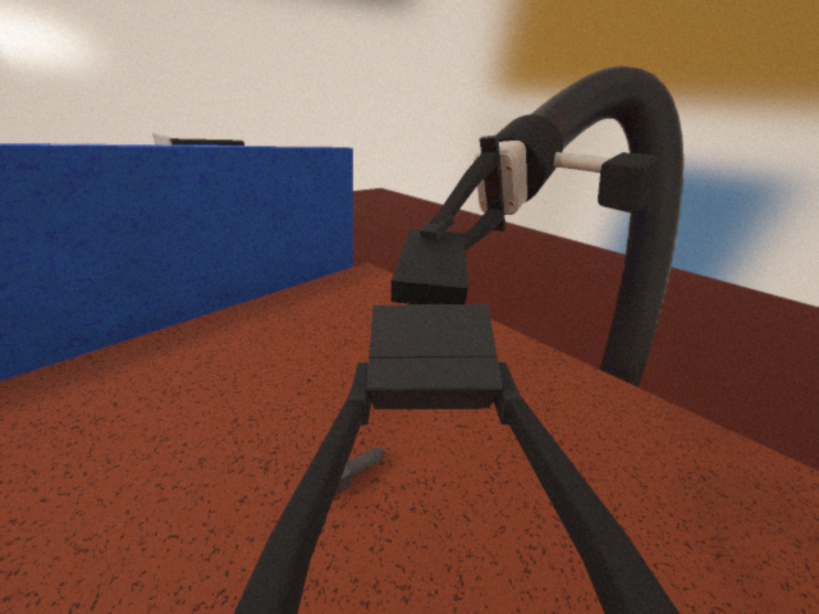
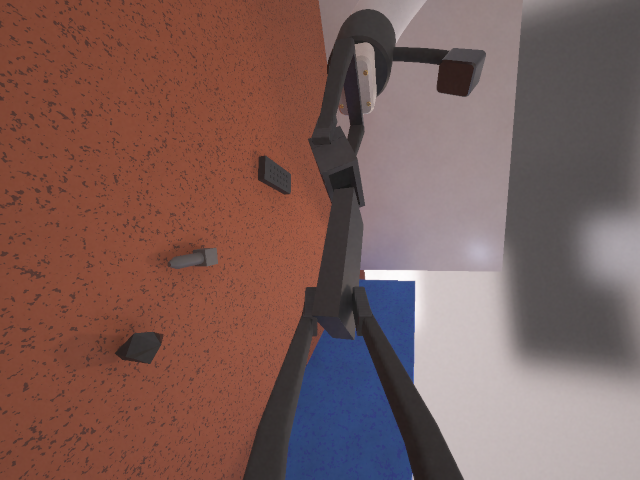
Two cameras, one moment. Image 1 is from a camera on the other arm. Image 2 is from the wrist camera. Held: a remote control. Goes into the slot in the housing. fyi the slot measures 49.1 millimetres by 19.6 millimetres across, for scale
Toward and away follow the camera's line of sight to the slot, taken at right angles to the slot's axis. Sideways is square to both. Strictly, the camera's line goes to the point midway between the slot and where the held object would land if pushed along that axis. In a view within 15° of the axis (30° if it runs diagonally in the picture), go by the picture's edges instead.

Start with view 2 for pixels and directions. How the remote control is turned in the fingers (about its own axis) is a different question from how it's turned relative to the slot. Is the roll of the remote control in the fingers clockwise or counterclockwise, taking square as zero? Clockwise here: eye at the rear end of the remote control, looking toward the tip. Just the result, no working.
Counterclockwise
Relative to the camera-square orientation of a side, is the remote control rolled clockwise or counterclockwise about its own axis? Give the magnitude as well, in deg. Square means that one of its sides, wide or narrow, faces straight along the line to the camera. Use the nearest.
16 degrees counterclockwise
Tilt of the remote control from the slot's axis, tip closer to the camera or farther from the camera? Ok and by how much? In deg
10 degrees farther
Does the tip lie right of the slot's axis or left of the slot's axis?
Left
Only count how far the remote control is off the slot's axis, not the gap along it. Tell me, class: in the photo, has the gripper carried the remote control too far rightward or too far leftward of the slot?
It has carried it too far leftward.
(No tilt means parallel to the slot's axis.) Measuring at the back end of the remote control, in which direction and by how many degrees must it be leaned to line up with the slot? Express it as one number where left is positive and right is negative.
-22°
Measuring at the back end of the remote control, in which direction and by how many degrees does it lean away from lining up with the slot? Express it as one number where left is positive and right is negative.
+22°
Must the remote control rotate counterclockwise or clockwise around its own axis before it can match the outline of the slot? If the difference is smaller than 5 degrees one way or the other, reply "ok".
ok
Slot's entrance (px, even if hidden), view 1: [429, 319]
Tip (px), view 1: [428, 295]
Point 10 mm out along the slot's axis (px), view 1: [428, 304]
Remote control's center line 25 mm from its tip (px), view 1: [430, 276]
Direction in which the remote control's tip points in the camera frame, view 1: [-0.12, 0.53, -0.84]
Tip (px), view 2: [350, 208]
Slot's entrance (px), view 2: [345, 191]
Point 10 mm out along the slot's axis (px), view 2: [349, 199]
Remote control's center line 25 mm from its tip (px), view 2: [346, 233]
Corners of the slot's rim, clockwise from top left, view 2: [328, 175], [352, 165], [360, 204], [340, 212]
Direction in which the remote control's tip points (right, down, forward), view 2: [0.16, -0.82, 0.55]
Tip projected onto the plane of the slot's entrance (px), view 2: [343, 192]
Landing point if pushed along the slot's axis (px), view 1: [429, 321]
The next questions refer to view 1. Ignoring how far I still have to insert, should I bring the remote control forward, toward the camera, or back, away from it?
I should bring it forward.
